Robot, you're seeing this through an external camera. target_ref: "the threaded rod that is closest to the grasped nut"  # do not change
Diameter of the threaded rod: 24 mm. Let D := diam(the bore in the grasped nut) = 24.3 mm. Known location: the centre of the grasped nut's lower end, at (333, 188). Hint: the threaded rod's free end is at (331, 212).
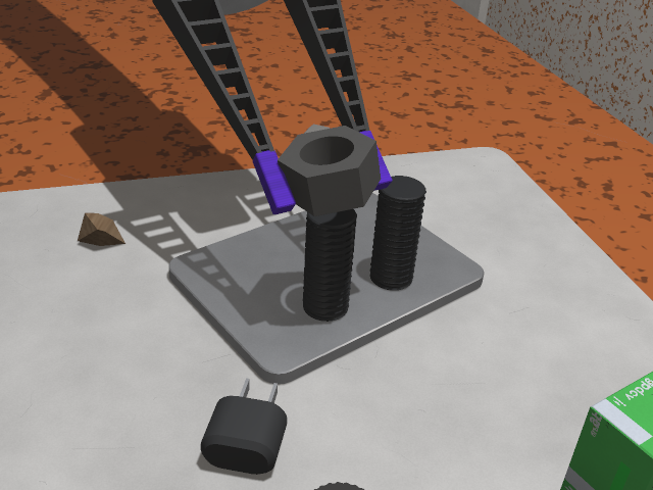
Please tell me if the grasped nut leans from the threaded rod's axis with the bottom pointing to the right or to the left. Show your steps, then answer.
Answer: Bottom at (333, 188)
20 mm back along its center line: (326, 151)
If it were straight, that would be at (335, 149)
The difference has a component of 8.9 px to the left
At about 2.27 px/mm, that's 8.9 / 2.27 = 3.9 mm
Its back end leans asin(3.9 / 20) = 11° that way, so its bottom points to the right
Answer: right
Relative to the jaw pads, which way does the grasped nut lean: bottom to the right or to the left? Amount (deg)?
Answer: 11° right
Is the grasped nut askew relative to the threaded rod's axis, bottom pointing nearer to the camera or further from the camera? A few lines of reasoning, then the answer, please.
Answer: If it were straight, the grasped nut would be seen about 59° from end-on
It's seen about 57° from end-on
Its back end leans 59 - 57 = 2° nearer to the camera, so its bottom points further from the camera
Answer: further
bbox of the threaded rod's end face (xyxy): [308, 200, 355, 225]
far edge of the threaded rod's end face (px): (332, 200)
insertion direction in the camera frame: [-0.05, 0.82, 0.57]
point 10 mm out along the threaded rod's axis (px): (333, 194)
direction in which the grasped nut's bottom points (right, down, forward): [0.15, 0.79, 0.60]
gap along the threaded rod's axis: 12.9 mm
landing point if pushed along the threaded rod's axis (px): (331, 212)
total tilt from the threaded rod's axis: 12°
